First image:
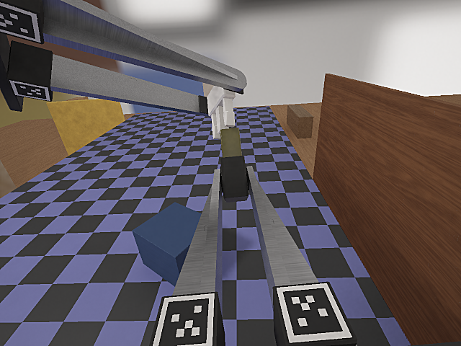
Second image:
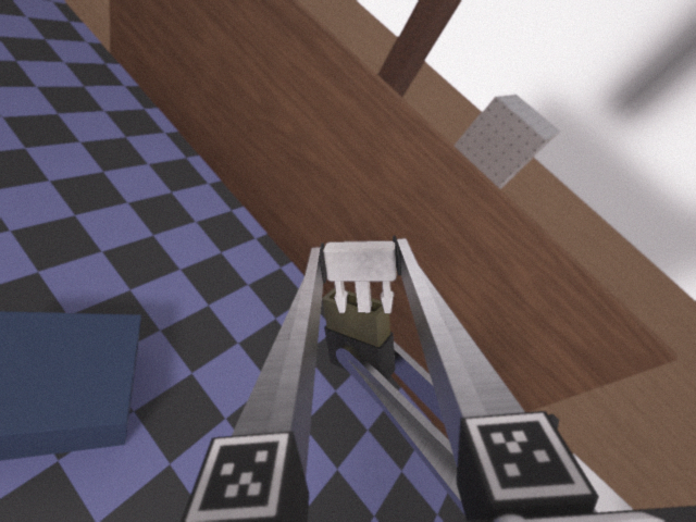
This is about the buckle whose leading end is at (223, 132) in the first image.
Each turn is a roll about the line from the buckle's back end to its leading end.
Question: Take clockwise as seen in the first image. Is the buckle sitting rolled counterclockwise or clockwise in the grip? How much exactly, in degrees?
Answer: 11° counterclockwise
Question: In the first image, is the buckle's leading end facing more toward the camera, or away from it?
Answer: Toward
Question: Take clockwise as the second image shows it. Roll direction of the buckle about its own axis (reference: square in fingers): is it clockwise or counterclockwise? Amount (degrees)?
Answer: 11° clockwise
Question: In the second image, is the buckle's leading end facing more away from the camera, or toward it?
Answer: Away
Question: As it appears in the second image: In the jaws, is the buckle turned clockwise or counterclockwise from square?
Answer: Clockwise
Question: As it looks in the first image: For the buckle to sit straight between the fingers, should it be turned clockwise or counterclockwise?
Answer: Clockwise
